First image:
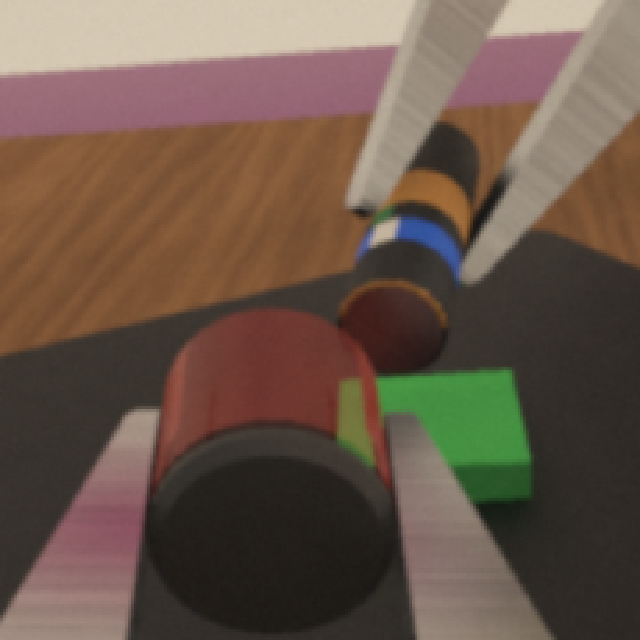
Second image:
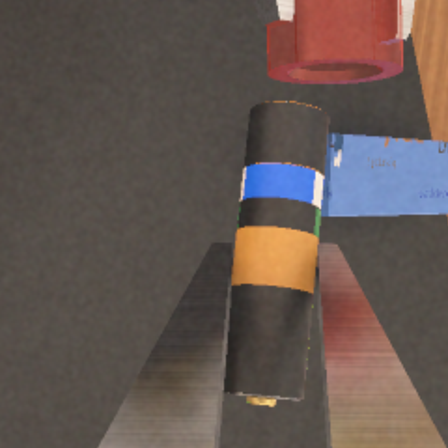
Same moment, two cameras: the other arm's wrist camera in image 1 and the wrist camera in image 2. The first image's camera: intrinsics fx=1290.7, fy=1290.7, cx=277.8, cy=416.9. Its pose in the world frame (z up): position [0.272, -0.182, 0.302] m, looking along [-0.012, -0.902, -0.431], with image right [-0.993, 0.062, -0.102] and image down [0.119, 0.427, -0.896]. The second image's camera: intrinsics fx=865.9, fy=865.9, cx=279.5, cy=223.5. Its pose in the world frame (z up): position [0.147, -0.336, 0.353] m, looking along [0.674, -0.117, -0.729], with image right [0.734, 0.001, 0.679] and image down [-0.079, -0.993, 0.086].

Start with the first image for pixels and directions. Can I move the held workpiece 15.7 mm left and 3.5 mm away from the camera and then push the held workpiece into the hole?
No. Tilt the held workpiece's rear end 12.5° left and 3.3° away from the camera, pivoting on its leading end. Then make that move, and push it straight in.

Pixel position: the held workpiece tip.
(391, 330)

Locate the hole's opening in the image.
(272, 403)

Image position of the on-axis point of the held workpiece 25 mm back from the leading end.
(415, 237)

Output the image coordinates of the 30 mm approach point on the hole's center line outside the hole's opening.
(272, 293)

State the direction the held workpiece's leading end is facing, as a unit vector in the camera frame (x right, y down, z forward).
[-0.21, 0.58, -0.78]

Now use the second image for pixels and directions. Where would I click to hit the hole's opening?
(335, 72)

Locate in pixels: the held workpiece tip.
(289, 113)

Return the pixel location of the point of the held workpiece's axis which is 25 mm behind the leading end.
(276, 250)

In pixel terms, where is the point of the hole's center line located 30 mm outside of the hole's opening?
(339, 226)

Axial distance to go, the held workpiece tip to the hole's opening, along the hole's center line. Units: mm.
9.7 mm

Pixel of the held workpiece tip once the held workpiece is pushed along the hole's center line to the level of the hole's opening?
(288, 59)

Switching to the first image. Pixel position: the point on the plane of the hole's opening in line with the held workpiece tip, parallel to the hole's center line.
(397, 368)

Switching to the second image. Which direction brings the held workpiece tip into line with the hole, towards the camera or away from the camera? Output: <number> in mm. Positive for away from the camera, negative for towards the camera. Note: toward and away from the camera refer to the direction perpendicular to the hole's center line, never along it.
13.5
